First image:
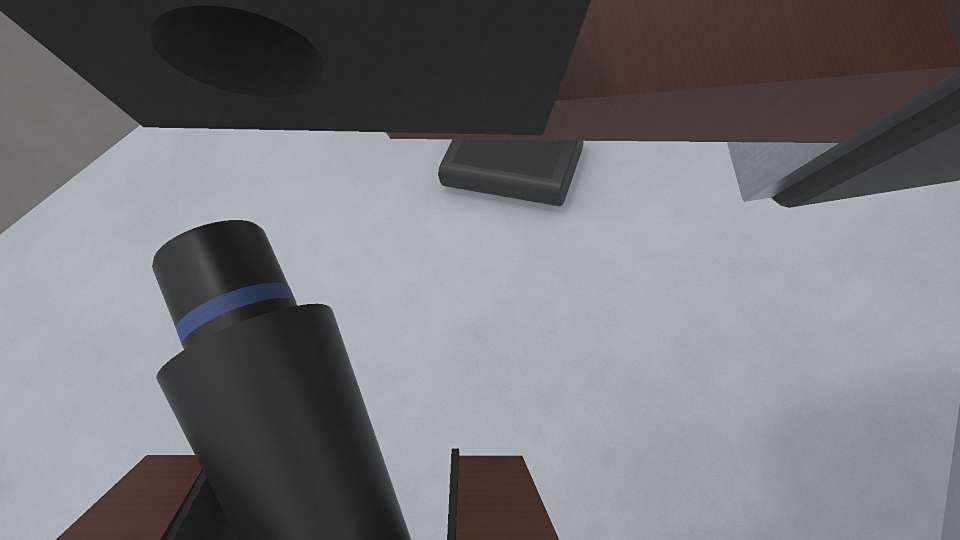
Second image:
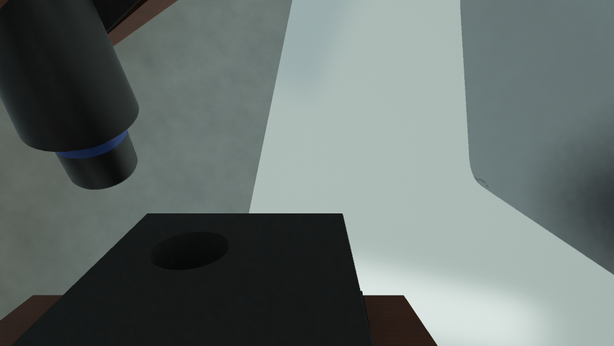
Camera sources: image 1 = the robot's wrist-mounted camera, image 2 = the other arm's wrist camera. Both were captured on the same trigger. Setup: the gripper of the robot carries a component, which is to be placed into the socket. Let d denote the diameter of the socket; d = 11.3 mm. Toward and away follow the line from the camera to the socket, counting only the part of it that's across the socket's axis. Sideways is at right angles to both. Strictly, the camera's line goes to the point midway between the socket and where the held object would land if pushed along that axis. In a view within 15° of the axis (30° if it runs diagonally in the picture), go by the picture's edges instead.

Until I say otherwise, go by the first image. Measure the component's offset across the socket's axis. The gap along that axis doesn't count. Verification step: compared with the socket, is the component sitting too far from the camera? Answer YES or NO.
YES
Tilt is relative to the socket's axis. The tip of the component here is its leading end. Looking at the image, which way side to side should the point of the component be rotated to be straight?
Right
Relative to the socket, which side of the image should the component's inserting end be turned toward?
Right
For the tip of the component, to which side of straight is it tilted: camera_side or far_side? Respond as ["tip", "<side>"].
["tip", "far_side"]
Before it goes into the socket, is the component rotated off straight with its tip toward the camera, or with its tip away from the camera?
It's rotated with its tip away from the camera.
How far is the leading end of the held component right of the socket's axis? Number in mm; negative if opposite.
-1.1
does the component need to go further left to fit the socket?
no
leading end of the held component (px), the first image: [209, 247]
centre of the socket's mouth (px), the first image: [242, 57]
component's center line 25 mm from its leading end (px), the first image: [319, 508]
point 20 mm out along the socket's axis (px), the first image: [216, 346]
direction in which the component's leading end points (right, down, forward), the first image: [-0.46, -0.87, 0.20]
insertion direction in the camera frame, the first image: [0.00, -0.98, 0.19]
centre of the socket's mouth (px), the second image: [190, 248]
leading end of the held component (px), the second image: [105, 167]
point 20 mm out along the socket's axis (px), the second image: [176, 111]
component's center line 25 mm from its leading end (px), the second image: [29, 3]
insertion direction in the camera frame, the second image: [0.00, 0.95, 0.30]
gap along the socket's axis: 10.2 mm
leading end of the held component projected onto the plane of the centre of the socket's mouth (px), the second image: [115, 226]
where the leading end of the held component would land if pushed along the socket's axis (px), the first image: [219, 142]
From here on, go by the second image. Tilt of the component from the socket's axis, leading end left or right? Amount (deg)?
right, 8°
